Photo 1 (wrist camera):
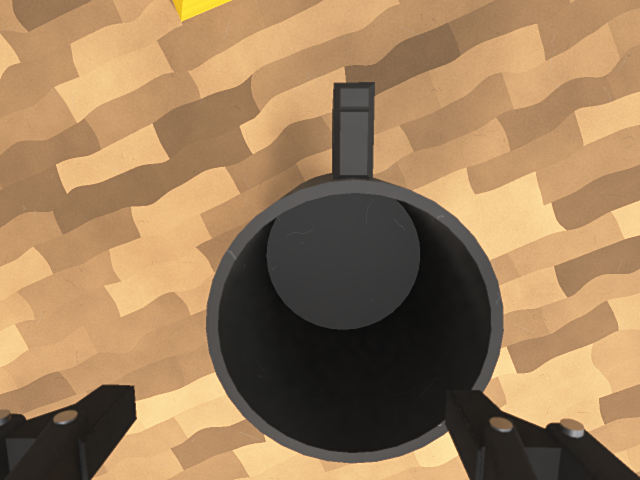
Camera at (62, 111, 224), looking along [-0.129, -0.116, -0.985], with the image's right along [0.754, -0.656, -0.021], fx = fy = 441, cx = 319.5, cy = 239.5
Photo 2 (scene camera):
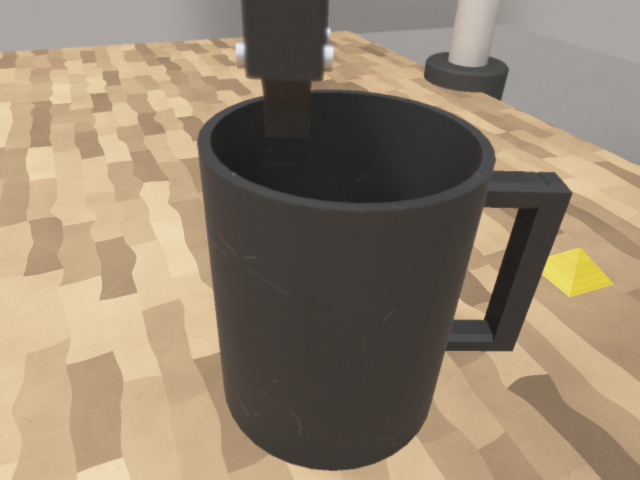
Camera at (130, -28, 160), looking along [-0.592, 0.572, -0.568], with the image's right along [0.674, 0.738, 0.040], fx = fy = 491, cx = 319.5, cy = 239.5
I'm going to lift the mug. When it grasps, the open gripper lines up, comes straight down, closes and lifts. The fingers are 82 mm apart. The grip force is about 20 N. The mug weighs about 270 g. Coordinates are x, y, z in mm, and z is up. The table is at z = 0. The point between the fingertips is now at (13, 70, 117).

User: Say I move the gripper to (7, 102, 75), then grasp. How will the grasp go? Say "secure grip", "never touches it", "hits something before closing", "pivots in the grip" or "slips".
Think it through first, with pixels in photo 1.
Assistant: Open fingertips: (109, 284) and (342, 287)
Their height above the table: 75 mm
Way in: clear.
The fingers overlap it by 29 mm from their tips.
Width at the pads: 4 mm
Once gripped, the pads press on it about 10° from head-on.
Weight: about 270 g
Center of mass: (346, 263), 40 mm horizontally from the middle of where it's gripped
The pads can hold that.
Answer: secure grip
